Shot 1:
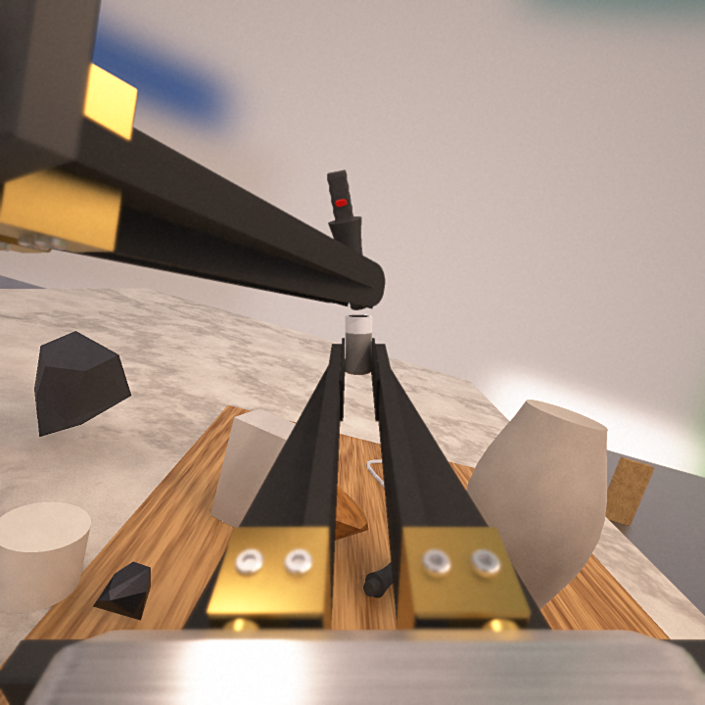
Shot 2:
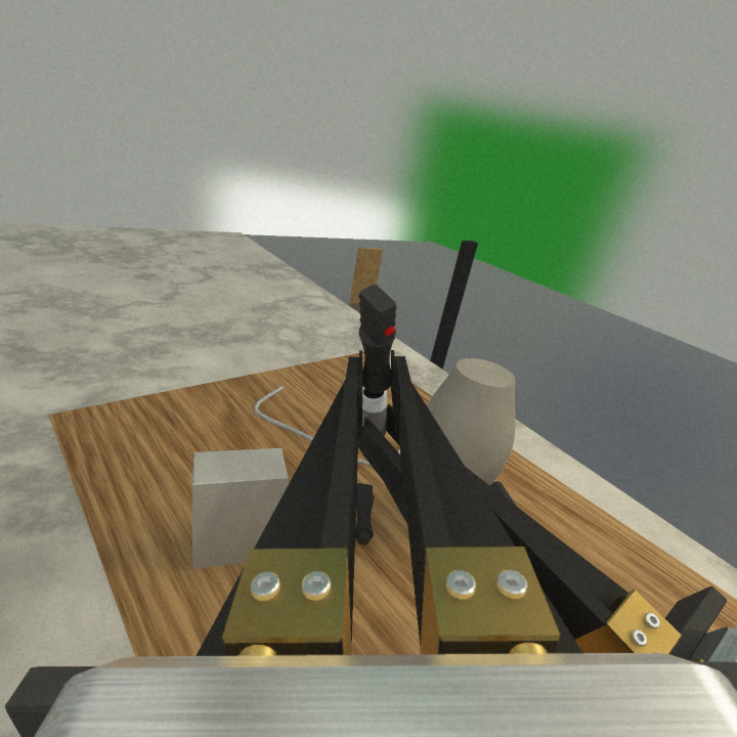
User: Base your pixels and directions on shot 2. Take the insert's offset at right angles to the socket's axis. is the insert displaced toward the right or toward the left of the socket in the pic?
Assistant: toward the right
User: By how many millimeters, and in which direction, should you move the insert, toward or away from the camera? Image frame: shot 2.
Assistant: 1 mm away from the camera
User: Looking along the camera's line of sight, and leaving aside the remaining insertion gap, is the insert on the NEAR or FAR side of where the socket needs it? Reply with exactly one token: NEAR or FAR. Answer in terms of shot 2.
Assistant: NEAR
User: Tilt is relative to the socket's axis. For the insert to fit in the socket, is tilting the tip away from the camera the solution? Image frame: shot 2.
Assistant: No
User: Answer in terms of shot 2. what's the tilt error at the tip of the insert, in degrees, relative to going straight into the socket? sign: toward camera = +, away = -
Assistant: -17°
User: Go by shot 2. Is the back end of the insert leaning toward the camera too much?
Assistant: Yes
